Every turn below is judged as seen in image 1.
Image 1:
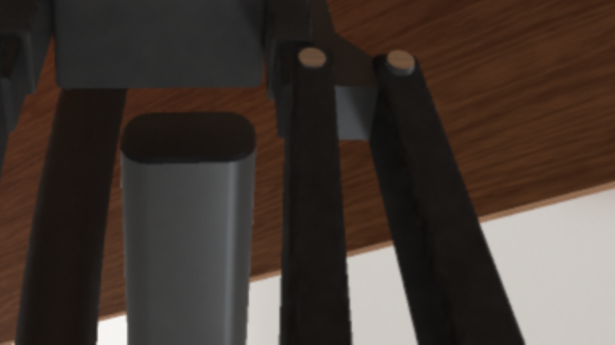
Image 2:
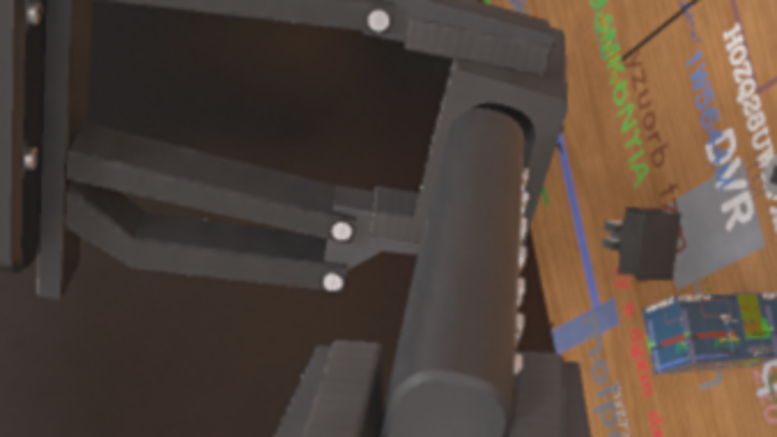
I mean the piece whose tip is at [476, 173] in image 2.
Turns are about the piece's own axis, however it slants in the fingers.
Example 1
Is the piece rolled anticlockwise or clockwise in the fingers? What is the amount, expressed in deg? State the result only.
Anticlockwise, 12°
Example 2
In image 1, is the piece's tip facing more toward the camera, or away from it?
Toward
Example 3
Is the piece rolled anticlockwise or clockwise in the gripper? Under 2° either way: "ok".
Anticlockwise
